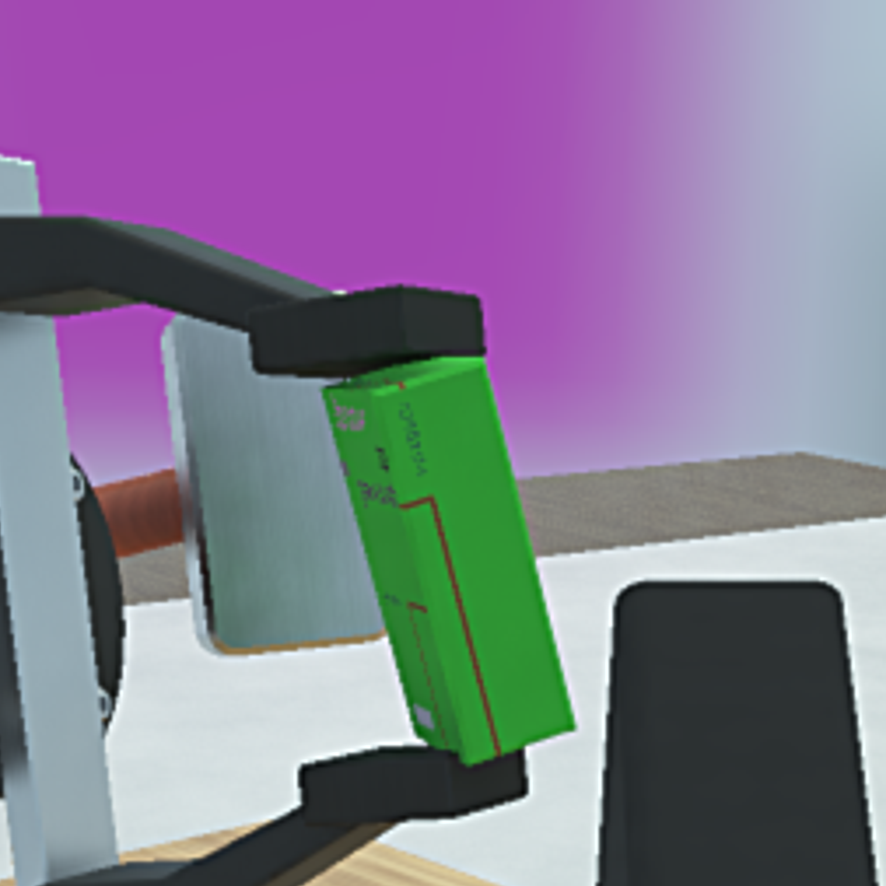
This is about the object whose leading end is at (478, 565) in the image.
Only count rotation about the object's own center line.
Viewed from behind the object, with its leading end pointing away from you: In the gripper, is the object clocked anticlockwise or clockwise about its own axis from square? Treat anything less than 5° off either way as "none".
clockwise
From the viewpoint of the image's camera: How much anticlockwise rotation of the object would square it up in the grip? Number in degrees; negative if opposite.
-11
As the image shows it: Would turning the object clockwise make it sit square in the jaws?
yes
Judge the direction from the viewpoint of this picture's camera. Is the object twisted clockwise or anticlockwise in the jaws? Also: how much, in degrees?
anticlockwise, 11°
